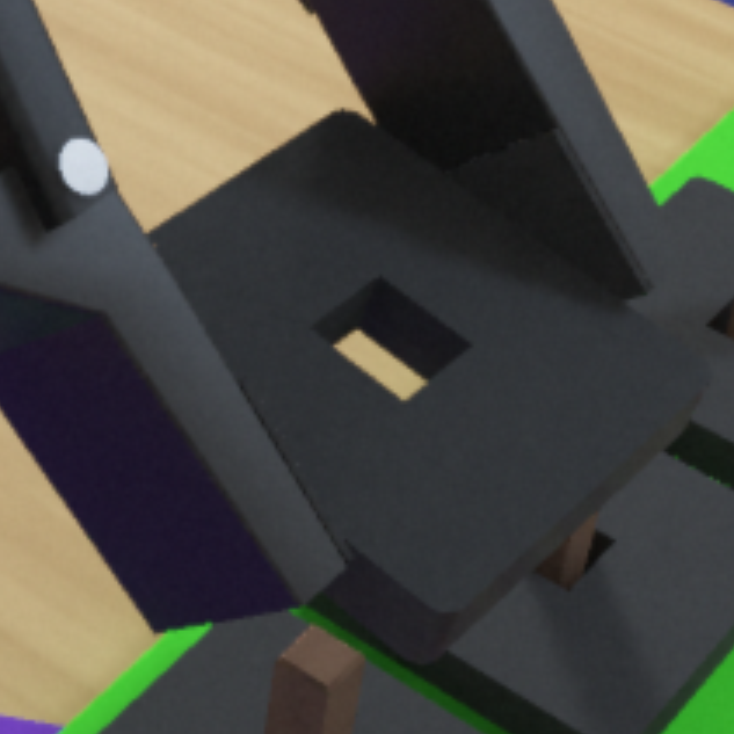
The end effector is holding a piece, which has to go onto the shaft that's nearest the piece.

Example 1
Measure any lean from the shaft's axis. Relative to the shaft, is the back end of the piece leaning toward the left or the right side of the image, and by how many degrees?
Toward the right side, 9.9 degrees

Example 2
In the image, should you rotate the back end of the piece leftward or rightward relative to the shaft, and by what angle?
Leftward, 9.9°

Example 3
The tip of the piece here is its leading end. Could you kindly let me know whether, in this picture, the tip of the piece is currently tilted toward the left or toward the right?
The tip is tilted toward the left.

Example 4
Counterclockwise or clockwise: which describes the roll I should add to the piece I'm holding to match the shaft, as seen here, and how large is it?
Counterclockwise, 1.7°.

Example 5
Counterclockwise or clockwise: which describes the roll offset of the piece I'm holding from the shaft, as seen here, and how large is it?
Clockwise, 1.7°.

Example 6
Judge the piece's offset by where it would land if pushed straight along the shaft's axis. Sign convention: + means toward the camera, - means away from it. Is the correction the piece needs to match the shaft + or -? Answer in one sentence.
The correction is +.

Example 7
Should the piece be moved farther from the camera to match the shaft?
No

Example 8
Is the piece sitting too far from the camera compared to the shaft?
Yes
